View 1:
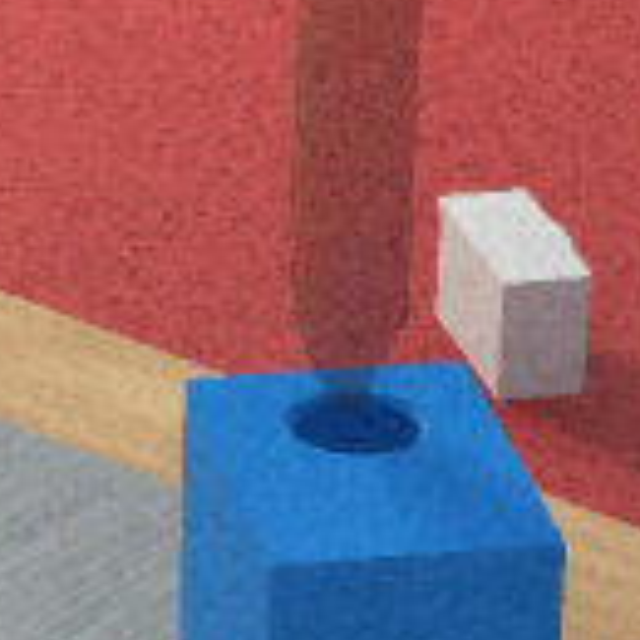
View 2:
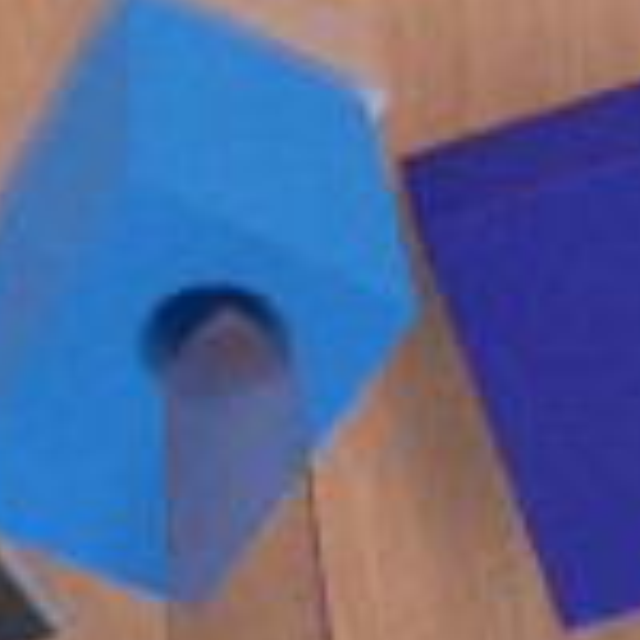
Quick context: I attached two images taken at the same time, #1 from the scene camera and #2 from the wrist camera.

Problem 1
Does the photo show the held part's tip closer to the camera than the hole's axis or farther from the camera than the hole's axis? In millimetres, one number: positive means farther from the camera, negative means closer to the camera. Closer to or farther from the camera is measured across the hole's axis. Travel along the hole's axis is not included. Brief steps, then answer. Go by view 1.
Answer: View 1: tip at [345, 406], hole at [356, 422]
View 2: tip at [226, 322], hole at [213, 348]
Let g be the gap along the axis, d the offset away from view 1's camera, and s the offset to the right in view 1
s ≈ -1.5 mm
In view 1 it looks 2.0 mm out along the axis: 0.9 g + 0.44 d = 2.0
In view 2 it looks -2.9 mm out along the axis: 0.55 g - 0.58 d + 0.6 s = -2.9
Solving: g = 0.4 mm, d = 3.8 mm
Final answer: 3.8
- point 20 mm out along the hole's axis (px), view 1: [361, 276]
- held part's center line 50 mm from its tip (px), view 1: [358, 35]
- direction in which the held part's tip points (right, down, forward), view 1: [-0.07, 0.87, 0.48]
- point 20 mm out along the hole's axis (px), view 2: [220, 451]
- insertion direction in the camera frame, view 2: [0.00, -0.69, 0.72]
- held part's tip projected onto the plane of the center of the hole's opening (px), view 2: [226, 320]
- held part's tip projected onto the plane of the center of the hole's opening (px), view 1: [344, 408]

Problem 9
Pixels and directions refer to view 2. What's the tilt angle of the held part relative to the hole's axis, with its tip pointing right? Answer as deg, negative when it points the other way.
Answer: 0
